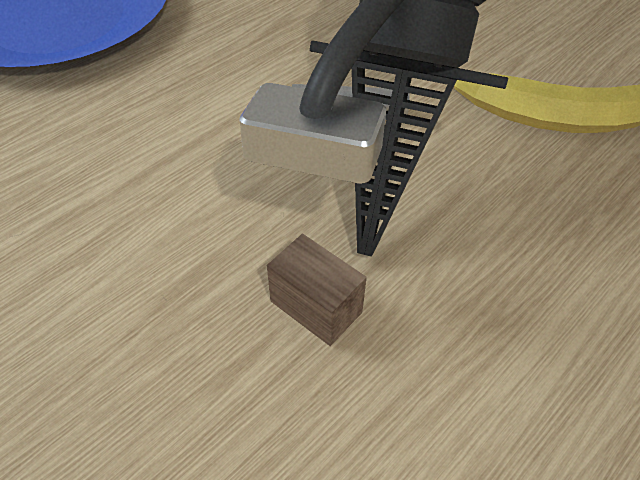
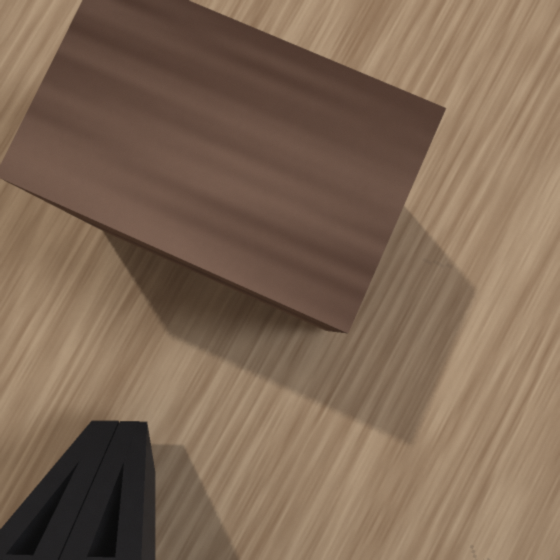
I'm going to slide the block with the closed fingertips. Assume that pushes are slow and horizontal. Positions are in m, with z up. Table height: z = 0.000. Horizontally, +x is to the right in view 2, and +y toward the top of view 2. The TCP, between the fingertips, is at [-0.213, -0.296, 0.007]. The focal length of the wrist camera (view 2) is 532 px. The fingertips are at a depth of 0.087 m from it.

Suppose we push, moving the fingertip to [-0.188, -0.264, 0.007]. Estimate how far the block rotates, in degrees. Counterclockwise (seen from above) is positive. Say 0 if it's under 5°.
26

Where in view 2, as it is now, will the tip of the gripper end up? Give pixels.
[275, 253]
